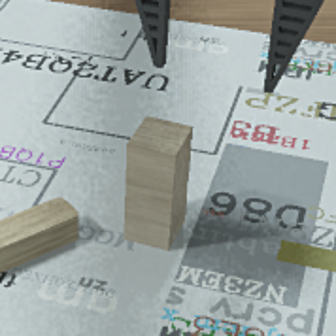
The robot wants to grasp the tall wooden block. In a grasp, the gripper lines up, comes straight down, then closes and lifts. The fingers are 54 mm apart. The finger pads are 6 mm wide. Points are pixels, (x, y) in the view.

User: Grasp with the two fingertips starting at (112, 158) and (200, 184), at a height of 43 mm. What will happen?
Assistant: It's held firmly, and lifts cleanly.
